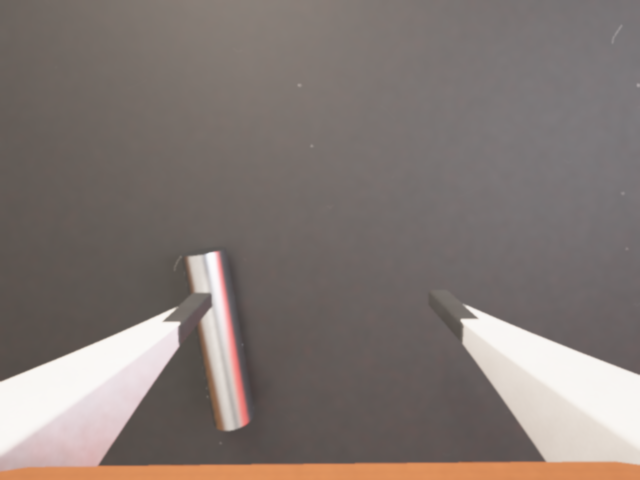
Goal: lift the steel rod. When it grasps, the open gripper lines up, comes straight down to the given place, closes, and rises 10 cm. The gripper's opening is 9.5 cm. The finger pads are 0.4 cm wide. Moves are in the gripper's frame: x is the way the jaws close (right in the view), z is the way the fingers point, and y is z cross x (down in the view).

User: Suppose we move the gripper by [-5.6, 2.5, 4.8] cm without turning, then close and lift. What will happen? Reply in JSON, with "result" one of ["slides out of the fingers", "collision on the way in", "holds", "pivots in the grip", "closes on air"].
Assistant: {"result": "holds"}

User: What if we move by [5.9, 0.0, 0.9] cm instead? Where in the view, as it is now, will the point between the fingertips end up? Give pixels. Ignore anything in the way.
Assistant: [446, 291]

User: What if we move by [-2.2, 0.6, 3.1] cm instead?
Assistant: [277, 292]

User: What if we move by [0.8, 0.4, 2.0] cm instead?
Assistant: [337, 293]

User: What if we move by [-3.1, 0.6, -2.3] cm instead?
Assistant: [238, 333]

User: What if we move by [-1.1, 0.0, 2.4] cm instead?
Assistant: [298, 284]

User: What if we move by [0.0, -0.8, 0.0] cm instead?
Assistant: [320, 280]

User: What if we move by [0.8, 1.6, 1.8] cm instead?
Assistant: [336, 319]
